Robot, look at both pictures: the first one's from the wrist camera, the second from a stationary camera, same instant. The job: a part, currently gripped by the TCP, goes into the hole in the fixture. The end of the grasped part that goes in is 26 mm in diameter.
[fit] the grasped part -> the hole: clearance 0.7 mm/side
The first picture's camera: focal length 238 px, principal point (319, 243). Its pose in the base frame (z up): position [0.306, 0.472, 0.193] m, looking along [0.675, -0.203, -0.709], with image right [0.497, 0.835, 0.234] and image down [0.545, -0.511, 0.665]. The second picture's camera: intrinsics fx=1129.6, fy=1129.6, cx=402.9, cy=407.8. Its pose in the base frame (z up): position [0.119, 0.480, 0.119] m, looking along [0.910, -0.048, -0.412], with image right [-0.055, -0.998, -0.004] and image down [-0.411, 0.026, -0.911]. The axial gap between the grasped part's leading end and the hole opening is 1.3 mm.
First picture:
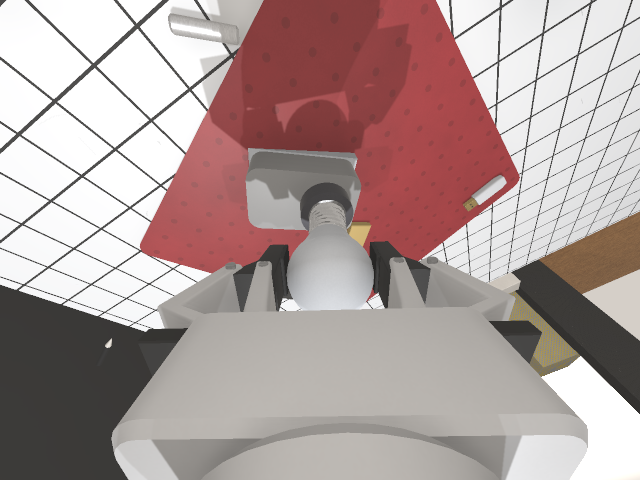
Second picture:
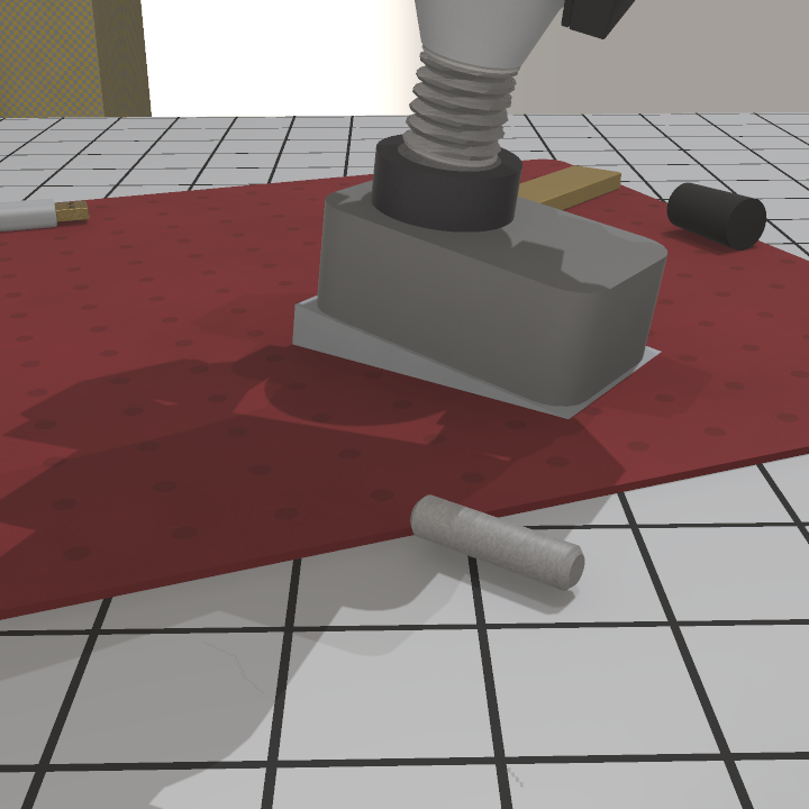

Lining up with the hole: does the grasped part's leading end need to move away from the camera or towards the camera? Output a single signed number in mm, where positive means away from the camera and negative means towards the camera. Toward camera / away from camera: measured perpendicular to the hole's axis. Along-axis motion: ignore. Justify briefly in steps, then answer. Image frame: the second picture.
The second picture: leading end at (449, 150), hole at (449, 154)
The first picture: leading end at (327, 216), hole at (327, 216)
Let g be the gap along the axis, d the offset away from the second picture's camera, and s the offset to the right in the second picture
s ≈ 0.0 mm
In the second picture it looks 1.1 mm out along the axis: 0.96 g + 0.28 d = 1.1
In the first picture it looks 0.3 mm out along the axis: 0.59 g + 0.79 d + 0.18 s = 0.3
Solving: g = 1.3 mm, d = -0.6 mm
Final answer: +0.6
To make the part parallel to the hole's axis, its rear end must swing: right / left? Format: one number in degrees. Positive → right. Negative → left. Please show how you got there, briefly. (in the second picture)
Leading end at (449, 150)
30 mm back along its center line: (475, 35)
If it were straight, that would be at (465, 32)
The difference has a component of 10.4 px right
At about 4.04 px/mm, that's 10.4 / 4.04 = 2.6 mm
Its rear end leans asin(2.6 / 30) = 5° that way, so its leading end points left
Final answer: -5
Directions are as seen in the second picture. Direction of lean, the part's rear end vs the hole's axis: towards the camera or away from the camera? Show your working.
If it were straight, the part would be seen about 74° from end-on
It's seen about 72° from end-on
Its rear end leans 74 - 72 = 2° towards the camera, so its leading end points away from the camera
Final answer: towards
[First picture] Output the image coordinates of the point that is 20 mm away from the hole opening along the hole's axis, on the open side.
(330, 233)
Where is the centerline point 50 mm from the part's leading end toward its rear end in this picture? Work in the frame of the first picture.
(329, 267)
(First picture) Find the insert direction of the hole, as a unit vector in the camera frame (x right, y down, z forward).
[-0.10, -0.67, 0.74]
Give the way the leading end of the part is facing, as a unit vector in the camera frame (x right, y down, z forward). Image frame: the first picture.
[0.00, -0.67, 0.74]
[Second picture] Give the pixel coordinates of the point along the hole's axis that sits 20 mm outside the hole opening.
(459, 77)
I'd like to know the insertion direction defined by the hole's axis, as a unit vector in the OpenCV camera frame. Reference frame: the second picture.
[-0.11, 0.87, 0.48]
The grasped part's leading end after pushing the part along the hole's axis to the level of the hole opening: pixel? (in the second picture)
(449, 155)
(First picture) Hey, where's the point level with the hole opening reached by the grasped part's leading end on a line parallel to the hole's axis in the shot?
(326, 215)
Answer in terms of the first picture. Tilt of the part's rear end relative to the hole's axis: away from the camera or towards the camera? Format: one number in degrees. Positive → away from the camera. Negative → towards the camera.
-1
